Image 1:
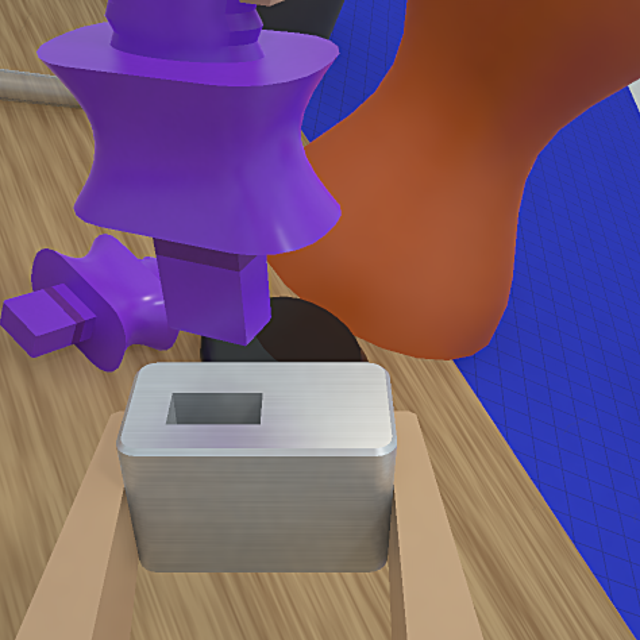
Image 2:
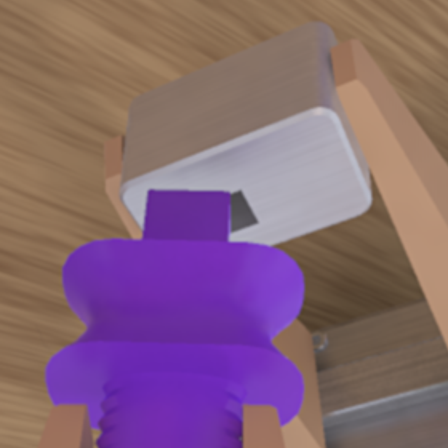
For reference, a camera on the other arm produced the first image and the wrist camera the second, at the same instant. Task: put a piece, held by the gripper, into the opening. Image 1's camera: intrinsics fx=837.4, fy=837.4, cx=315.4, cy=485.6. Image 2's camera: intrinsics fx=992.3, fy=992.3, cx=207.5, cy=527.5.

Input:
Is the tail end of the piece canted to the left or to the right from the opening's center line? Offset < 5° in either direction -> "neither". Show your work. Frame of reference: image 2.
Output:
Leading end at (189, 207)
30 mm back along its center line: (175, 381)
If it were straight, that would be at (179, 376)
The difference has a component of 4.4 px to the left
At about 8.32 px/mm, that's 4.4 / 8.32 = 0.5 mm
Its tail end leans asin(0.5 / 30) = 1° that way, so its leading end points to the right
Final answer: neither
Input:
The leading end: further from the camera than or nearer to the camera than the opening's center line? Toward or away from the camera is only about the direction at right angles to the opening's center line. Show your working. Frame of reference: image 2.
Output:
Image 2: leading end at (189, 207), opening at (214, 219)
Image 1: leading end at (220, 324), opening at (215, 408)
Let g be the gap along the axis, d the offset away from image 2's camera, and s the offset to the right in image 2
s ≈ -3.6 mm
In image 2 it looks -1.4 mm out along the axis: 0.65 g + 0.76 d + 0.01 s = -1.4
In image 1 it looks 10.2 mm out along the axis: 0.81 g - 0.47 d - 0.35 s = 10.2
Solving: g = 6.7 mm, d = -7.5 mm
Final answer: nearer
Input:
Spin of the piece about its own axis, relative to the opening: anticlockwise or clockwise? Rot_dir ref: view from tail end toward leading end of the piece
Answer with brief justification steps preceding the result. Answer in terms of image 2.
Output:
Across its leading end, its midline runs from (151, 206) to (228, 208)
Matched to the opening, that would run from (155, 219) to (224, 195)
So it's rolled about 25° clockwise
Final answer: clockwise
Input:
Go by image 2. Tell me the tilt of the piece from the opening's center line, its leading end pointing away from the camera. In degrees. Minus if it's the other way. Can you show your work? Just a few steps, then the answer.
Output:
If it were straight, the piece would be seen about 40° from end-on
It's seen about 42° from end-on
Its tail end leans 42 - 40 = 2° further from the camera, so its leading end points nearer to the camera
Final answer: -2
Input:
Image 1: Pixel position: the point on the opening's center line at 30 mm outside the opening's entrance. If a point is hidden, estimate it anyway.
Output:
(191, 161)
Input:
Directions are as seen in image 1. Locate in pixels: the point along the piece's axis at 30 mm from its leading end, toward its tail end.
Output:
(187, 65)
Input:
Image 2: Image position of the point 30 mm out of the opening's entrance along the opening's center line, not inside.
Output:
(208, 376)
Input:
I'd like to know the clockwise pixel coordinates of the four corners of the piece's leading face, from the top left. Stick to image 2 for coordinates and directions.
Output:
(149, 189), (228, 190), (228, 225), (152, 223)
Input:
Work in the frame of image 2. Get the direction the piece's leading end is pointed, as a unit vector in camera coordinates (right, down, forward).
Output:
[0.05, -0.86, 0.51]
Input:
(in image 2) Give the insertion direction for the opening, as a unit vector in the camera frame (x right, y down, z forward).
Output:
[0.03, -0.85, 0.53]
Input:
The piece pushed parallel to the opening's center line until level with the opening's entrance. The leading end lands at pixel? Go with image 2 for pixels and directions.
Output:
(191, 175)
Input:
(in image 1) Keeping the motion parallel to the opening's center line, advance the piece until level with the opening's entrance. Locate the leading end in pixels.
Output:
(224, 370)
